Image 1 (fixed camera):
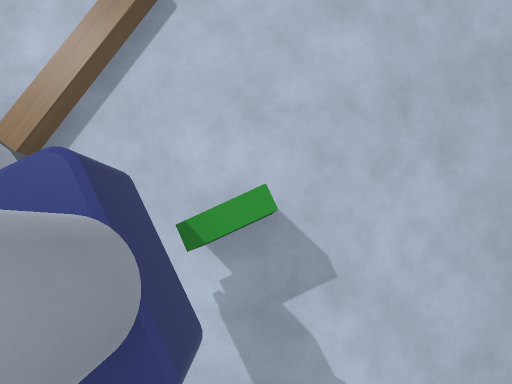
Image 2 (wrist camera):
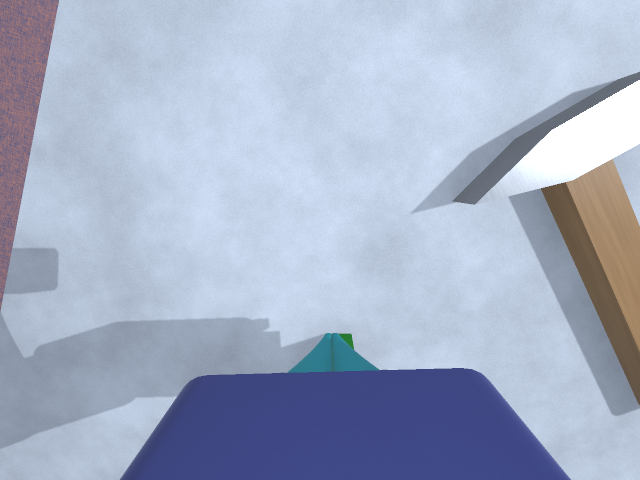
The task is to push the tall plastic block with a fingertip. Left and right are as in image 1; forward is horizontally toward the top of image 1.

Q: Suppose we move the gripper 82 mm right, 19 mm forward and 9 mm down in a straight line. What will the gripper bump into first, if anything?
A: The tall plastic block
